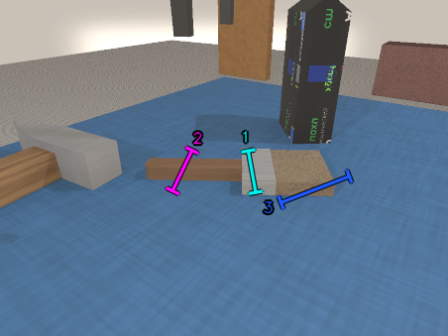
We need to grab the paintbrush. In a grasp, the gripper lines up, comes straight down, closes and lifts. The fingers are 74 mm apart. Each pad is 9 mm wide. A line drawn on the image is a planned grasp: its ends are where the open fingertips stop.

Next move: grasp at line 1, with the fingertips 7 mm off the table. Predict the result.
It's held firmly, and lifts cleanly.
